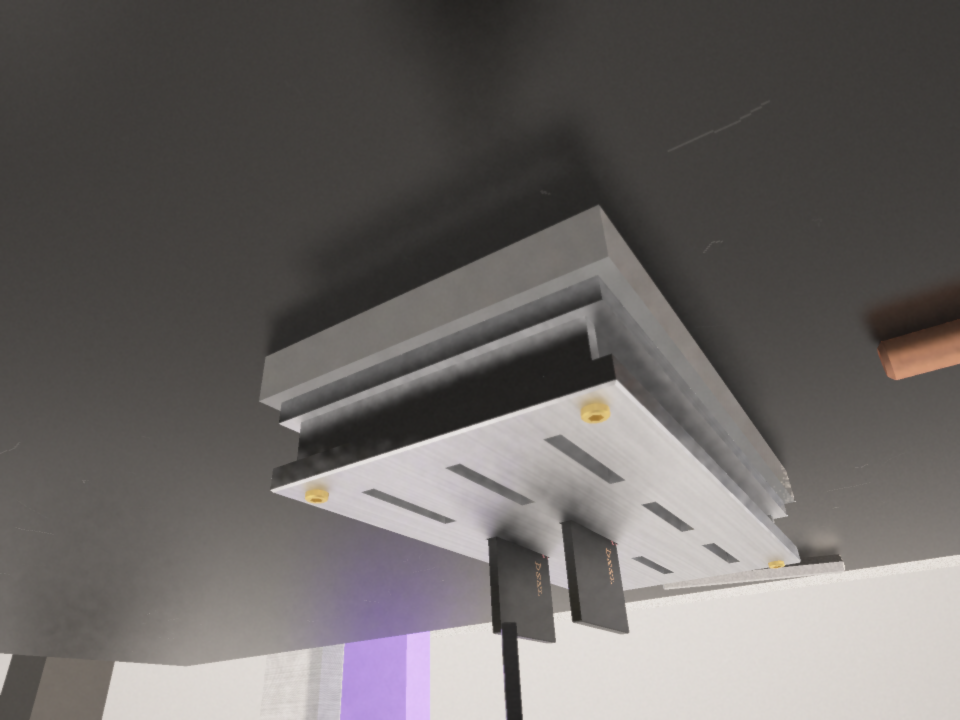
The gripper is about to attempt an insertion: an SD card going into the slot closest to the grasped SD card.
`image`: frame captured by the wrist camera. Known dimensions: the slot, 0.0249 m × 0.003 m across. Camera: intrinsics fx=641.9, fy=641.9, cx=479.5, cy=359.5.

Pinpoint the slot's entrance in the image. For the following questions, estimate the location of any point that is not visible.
(493, 486)

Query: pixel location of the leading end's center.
(508, 634)

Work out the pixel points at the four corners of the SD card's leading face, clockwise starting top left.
(501, 622), (516, 621), (513, 643), (501, 644)

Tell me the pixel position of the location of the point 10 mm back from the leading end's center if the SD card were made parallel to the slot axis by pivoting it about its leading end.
(512, 707)

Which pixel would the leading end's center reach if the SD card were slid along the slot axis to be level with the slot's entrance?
(499, 486)

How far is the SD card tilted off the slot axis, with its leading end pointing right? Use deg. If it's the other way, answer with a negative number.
0.0

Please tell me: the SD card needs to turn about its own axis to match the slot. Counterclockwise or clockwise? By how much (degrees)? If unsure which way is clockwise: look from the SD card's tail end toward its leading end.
counterclockwise, 31.4 degrees
